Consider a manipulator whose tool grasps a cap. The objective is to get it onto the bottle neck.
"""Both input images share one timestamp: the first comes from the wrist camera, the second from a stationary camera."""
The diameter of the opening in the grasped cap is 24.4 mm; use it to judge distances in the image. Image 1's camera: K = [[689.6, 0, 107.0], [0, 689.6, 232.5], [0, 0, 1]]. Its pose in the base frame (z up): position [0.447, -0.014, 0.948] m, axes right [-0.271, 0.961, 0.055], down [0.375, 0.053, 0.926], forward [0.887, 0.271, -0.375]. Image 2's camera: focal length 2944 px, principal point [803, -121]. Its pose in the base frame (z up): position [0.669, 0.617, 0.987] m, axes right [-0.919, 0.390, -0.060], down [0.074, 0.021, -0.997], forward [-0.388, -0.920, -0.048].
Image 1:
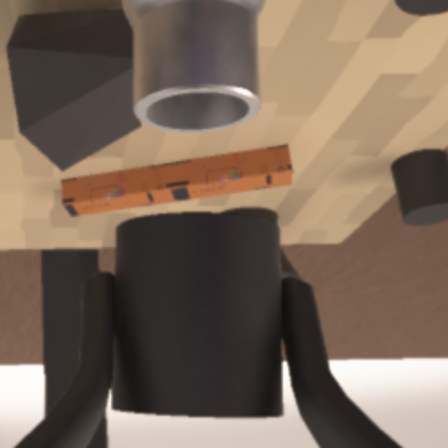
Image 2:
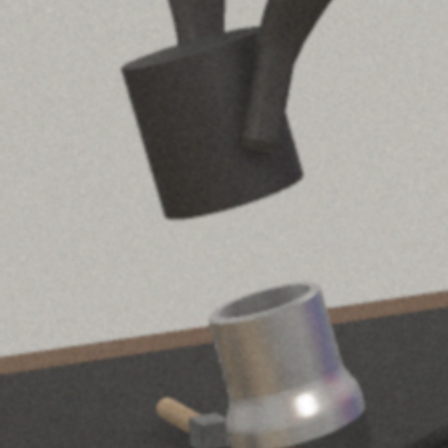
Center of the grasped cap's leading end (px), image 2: [234, 196]
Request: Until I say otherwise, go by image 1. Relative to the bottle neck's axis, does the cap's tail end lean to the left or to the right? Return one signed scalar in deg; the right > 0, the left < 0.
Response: -1.7
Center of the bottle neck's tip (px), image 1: [197, 112]
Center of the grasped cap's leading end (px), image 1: [196, 229]
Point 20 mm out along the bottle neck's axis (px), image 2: [237, 206]
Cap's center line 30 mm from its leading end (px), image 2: [192, 53]
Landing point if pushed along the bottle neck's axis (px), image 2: [263, 300]
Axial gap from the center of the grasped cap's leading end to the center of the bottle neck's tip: 22 mm
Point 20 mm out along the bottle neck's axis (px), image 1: [199, 219]
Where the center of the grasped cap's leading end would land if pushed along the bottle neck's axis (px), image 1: [193, 111]
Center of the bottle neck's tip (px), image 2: [263, 301]
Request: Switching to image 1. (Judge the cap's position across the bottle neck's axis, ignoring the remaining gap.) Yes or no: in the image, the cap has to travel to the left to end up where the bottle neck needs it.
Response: No
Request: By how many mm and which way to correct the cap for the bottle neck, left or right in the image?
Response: 1 mm right
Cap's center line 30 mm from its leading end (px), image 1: [195, 404]
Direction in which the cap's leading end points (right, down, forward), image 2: [0.26, 0.96, 0.10]
